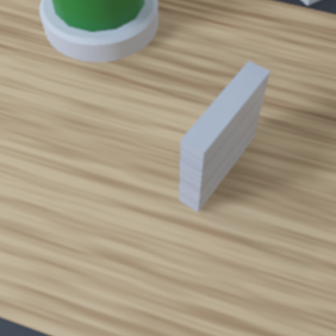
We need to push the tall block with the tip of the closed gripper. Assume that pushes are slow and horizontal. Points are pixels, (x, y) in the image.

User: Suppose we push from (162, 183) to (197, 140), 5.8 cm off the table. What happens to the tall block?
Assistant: It slides along with almost no turn.
